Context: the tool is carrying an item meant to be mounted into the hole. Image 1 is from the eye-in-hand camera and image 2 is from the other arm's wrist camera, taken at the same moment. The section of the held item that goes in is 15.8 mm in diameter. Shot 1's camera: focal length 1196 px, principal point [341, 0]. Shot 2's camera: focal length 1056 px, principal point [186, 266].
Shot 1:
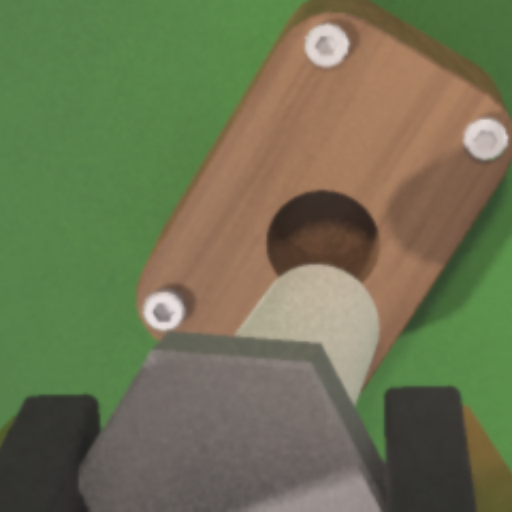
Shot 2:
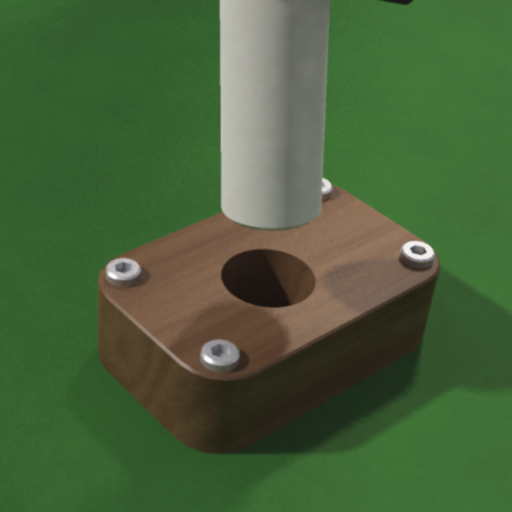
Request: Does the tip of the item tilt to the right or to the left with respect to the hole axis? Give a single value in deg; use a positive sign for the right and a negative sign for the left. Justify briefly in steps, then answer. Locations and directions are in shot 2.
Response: Tip at [271, 211]
30 mm back along its center line: [274, 23]
If it were straight, that would be at [291, 36]
The difference has a component of 19.1 px to the left
At about 6.99 px/mm, that's 19.1 / 6.99 = 2.7 mm
Its tail end leans asin(2.7 / 30) = 5° that way, so its tip points to the right
So: 5

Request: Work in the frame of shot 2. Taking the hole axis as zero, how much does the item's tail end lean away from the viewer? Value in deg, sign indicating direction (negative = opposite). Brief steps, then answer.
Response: Tip at [271, 211]
30 mm back along its center line: [274, 23]
If it were straight, that would be at [291, 36]
The difference has a component of 14.5 px away from the viewer
At about 2.97 px/mm, that's 14.5 / 2.97 = 4.9 mm
Its tail end leans asin(4.9 / 30) = 9° that way, so its tip points toward the viewer
So: 9

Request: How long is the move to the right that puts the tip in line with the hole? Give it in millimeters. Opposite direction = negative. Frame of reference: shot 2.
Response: 0.8

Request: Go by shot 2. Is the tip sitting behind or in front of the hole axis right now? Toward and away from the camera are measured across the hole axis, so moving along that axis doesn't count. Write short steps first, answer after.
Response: Shot 2: tip at [271, 211], hole at [268, 277]
Shot 1: tip at [319, 323], hole at [323, 244]
Let g be the gap along the axis, d the offset away from shot 2's camera, and s the offset to the right in shot 2
s ≈ -0.8 mm
In shot 2 it looks 10.4 mm out along the axis: 0.79 g + 0.61 d = 10.4
In shot 1 it looks 9.9 mm out along the axis: 0.38 g - 0.88 d - 0.3 s = 9.9
Solving: g = 16.2 mm, d = -4.0 mm
So: in front
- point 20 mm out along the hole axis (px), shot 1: [316, 305]
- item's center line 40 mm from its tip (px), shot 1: [250, 452]
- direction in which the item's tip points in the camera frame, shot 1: [0.15, -0.04, 0.99]
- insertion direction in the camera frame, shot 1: [0.02, -0.18, 0.98]
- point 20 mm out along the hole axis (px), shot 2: [280, 178]
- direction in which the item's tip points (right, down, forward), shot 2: [0.02, 0.89, 0.46]
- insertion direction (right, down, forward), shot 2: [-0.05, 0.79, 0.61]
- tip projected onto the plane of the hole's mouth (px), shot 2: [261, 291]
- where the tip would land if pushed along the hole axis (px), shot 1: [324, 271]
